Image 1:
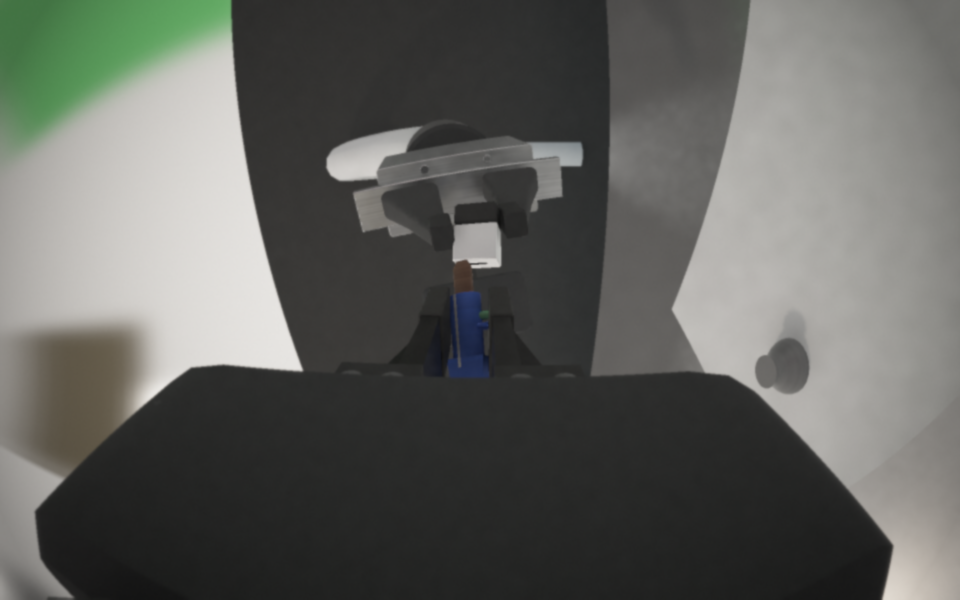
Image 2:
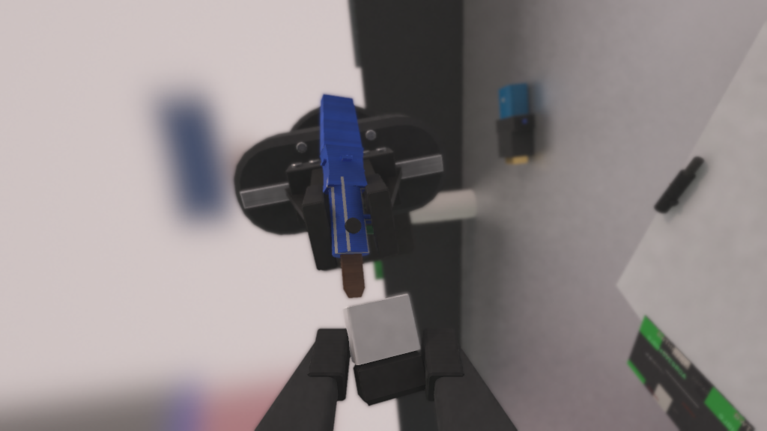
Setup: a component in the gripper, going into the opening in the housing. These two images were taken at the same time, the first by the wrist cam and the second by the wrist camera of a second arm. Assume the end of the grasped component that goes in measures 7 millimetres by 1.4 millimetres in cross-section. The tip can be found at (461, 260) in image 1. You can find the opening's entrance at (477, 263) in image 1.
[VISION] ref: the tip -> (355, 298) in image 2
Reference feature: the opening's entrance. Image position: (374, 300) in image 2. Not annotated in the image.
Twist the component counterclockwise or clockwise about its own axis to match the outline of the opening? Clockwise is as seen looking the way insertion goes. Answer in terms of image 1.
clockwise

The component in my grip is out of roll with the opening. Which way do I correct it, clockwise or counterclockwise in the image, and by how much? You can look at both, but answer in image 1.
Clockwise, by 11°.

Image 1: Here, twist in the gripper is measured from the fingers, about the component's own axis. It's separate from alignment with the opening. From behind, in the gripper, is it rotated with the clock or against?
against

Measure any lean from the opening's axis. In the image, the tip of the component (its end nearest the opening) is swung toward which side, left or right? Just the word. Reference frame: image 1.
left

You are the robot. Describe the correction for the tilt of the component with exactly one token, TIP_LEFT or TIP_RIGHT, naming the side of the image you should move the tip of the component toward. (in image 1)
TIP_RIGHT

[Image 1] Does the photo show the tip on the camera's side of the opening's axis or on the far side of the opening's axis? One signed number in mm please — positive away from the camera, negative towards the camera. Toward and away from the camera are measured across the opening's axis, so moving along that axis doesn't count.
-9.9

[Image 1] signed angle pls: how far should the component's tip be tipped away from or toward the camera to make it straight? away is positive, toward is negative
-5°
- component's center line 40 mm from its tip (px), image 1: (470, 374)
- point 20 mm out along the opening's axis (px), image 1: (476, 315)
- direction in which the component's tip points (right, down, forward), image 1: [-0.08, -0.95, 0.30]
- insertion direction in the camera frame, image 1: [0.01, -0.98, 0.22]
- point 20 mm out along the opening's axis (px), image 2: (360, 229)
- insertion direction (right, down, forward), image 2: [0.21, 0.95, -0.23]
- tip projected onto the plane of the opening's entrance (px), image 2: (356, 305)
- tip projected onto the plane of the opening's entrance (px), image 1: (461, 255)

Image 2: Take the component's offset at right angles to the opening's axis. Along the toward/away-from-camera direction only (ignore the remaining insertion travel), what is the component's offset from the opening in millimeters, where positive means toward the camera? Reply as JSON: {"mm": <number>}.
{"mm": -10.2}
